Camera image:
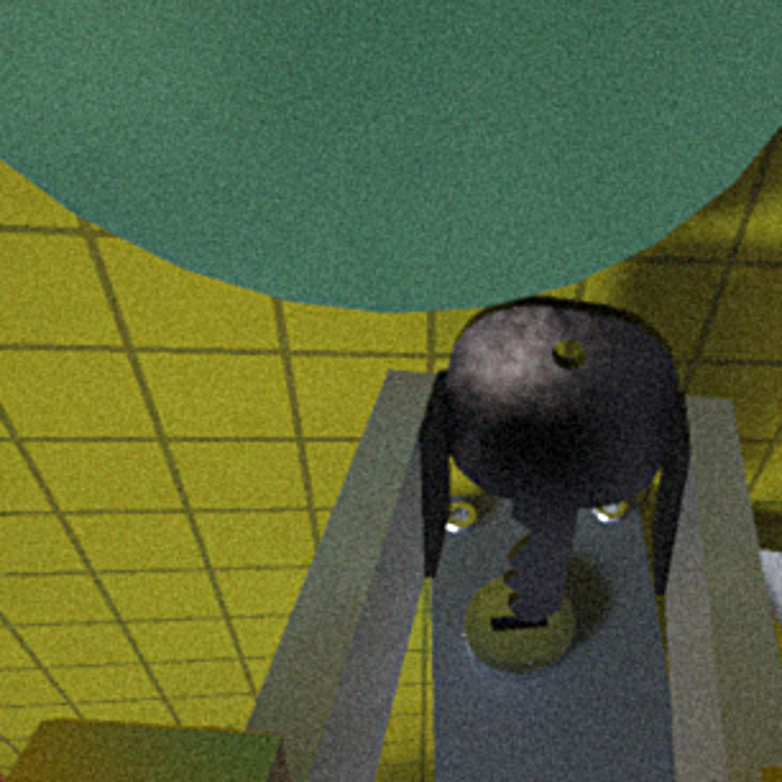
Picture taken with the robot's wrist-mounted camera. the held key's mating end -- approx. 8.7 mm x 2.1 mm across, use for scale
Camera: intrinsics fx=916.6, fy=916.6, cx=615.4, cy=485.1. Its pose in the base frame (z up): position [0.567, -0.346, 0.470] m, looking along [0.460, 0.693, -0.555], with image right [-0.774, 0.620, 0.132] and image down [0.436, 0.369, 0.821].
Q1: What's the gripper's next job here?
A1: Tilt the held key's tail end 5° left and 19° closer to the camera, pivoting on its tip. Twist it 10° counterclockwise, as seen from its tail end. Move the held key 1.3 mm left and 7.4 mm farther from the camera. Then guide it straight in.
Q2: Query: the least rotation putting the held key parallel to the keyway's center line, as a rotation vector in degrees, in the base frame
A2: [-13, 13, 7]
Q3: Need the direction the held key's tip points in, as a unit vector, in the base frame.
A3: [0.74, 0.59, 0.31]
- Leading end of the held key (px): (528, 617)
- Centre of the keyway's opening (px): (519, 622)
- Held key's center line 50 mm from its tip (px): (576, 305)
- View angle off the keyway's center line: 26°
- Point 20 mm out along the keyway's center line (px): (520, 562)
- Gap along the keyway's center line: 16.9 mm
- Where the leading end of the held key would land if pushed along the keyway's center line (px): (526, 664)
